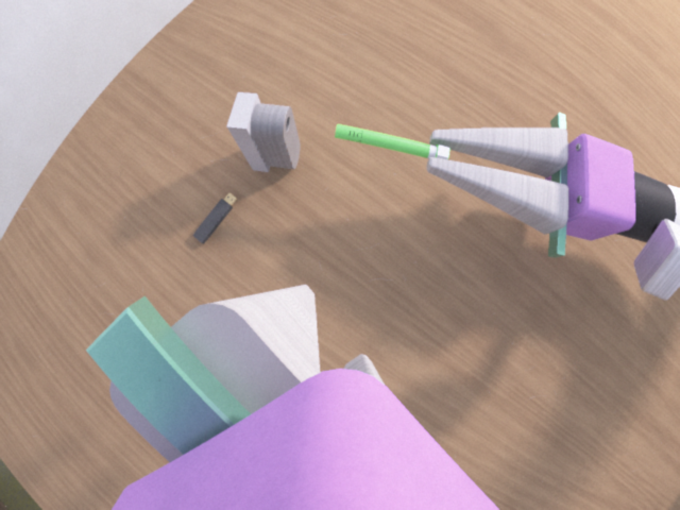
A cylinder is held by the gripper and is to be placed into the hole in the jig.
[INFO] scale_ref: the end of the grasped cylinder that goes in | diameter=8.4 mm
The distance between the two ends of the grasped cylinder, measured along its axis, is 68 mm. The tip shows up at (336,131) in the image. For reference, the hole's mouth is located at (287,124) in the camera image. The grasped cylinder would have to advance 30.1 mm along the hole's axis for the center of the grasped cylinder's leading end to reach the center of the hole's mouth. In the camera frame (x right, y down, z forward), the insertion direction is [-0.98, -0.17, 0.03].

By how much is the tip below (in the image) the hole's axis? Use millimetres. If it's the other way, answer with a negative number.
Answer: 0.0
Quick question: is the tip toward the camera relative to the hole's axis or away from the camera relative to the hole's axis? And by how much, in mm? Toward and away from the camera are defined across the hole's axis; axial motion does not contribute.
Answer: Hard to tell from this view: somewhere between 11.0 mm toward and 1.0 mm away. I'd look again from closer, or from another side.
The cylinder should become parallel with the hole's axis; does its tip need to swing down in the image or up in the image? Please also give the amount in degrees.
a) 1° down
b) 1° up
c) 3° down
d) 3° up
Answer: c
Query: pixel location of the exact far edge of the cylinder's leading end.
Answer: (336,131)
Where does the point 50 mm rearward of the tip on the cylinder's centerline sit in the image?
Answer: (418,149)
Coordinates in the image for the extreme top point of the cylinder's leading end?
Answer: (337,124)
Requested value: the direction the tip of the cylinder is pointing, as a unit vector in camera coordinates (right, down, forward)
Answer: [-0.98, -0.21, 0.00]
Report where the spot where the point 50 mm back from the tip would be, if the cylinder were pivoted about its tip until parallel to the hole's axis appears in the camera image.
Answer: (419,145)
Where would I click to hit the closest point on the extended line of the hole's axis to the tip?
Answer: (336,131)
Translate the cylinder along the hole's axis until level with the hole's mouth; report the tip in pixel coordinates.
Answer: (286,124)
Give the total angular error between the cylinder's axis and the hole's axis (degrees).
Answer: 3°
